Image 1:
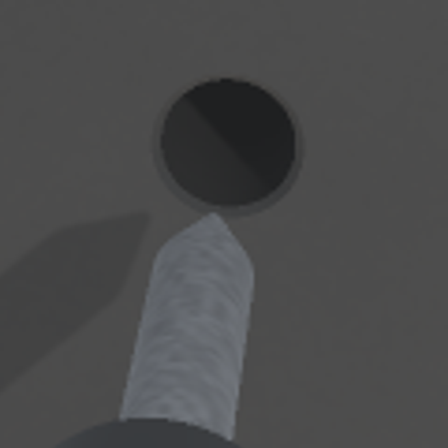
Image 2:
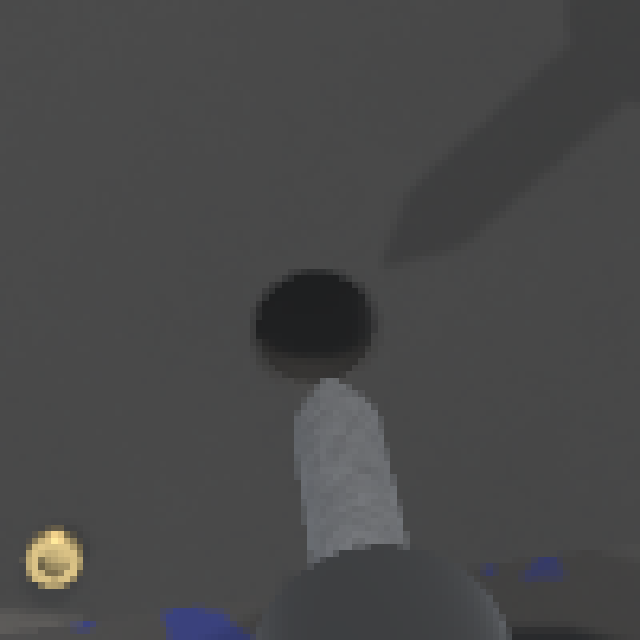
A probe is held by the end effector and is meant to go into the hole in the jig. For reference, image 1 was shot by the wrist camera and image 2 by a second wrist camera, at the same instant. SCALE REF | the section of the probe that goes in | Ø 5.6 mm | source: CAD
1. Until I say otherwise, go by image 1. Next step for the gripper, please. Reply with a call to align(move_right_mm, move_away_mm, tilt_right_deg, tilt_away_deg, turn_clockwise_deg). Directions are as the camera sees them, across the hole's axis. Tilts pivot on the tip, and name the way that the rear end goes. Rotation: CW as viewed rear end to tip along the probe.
align(0.1, -0.5, 0, -1, 0)
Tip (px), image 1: (213, 219)
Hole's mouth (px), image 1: (227, 146)
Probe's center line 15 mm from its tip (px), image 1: (194, 326)
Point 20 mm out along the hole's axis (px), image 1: (205, 270)
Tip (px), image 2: (328, 382)
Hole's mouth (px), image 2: (315, 330)
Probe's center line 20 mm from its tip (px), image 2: (350, 505)
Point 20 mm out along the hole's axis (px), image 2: (335, 443)
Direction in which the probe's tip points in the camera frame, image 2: [-0.11, -0.23, 0.97]
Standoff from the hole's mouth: 11 mm
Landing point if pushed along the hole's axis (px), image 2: (317, 323)
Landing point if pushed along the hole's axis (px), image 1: (225, 154)
